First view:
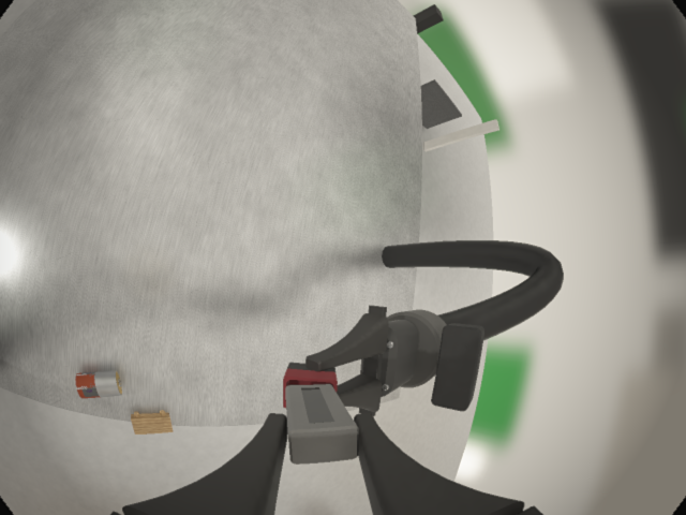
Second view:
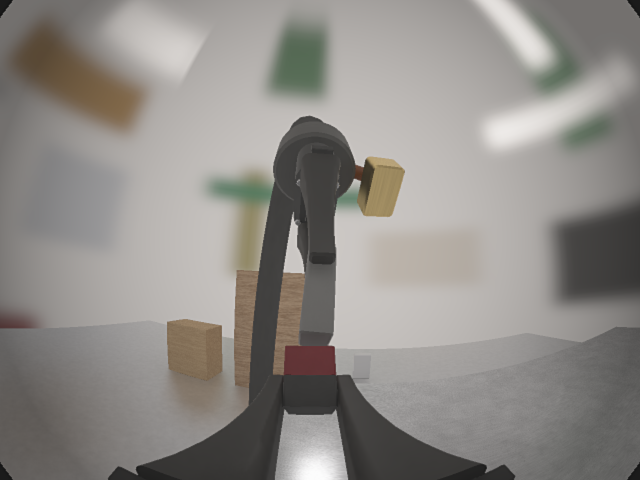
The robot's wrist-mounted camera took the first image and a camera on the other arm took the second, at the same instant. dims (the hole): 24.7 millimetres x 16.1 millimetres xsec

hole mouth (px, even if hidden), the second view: (309, 357)
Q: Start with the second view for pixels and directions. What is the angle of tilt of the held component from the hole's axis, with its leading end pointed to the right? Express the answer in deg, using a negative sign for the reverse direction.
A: -4.9
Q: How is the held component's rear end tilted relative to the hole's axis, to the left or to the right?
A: right
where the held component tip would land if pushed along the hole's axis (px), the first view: (310, 391)
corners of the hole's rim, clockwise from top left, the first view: (286, 379), (334, 382), (332, 409), (285, 405)
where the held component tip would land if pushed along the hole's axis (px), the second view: (314, 357)
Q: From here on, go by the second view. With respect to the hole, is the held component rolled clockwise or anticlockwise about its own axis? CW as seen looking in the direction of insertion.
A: anticlockwise
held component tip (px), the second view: (314, 341)
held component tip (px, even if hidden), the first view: (309, 397)
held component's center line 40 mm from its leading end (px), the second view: (320, 267)
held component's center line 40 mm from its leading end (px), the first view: (321, 437)
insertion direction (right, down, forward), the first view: [-0.08, 0.09, 0.99]
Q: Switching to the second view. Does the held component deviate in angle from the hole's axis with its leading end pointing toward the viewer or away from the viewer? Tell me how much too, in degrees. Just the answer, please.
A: away, 8.1 degrees
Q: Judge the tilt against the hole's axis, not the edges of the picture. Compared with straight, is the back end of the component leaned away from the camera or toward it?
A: Toward the camera
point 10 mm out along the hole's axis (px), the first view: (308, 403)
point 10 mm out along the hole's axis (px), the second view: (309, 337)
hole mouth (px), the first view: (309, 394)
